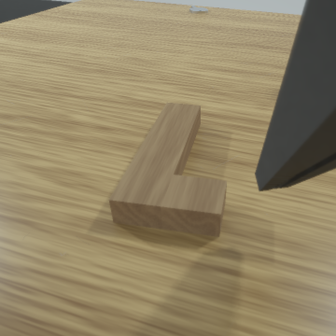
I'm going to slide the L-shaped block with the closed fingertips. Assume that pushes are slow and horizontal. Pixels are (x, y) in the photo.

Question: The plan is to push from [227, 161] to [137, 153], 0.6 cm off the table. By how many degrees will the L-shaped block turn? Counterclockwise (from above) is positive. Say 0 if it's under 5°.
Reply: 17
